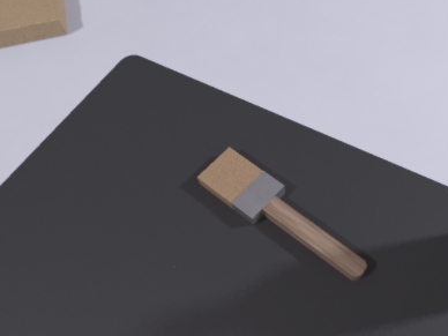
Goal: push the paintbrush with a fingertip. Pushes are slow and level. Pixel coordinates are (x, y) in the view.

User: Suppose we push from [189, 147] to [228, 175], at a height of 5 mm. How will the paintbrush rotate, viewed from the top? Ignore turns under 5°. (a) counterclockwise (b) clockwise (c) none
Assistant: c
